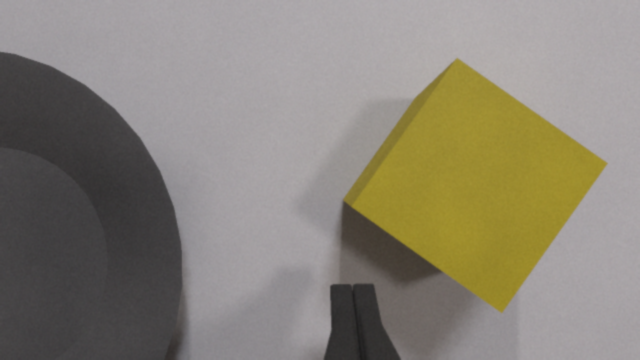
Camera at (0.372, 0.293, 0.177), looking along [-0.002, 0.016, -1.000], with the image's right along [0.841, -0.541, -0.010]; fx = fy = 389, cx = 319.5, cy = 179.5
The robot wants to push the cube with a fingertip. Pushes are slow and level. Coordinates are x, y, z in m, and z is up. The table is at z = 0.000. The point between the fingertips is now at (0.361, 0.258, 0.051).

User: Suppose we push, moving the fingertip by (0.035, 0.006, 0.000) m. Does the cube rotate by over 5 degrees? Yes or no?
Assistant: No
